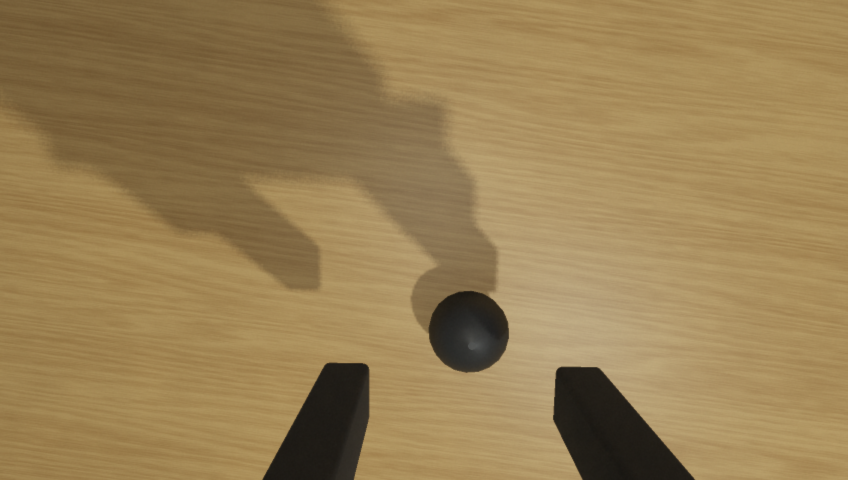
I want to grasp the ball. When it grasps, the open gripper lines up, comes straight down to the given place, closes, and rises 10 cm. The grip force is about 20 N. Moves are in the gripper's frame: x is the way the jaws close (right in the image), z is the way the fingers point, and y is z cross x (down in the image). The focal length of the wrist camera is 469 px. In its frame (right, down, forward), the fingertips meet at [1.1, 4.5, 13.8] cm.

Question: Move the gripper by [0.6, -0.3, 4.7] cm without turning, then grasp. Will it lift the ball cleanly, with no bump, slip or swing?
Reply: Yes

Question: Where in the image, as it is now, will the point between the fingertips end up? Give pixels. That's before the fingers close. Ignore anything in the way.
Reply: [468, 331]

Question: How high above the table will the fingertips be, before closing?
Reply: 1.5 cm
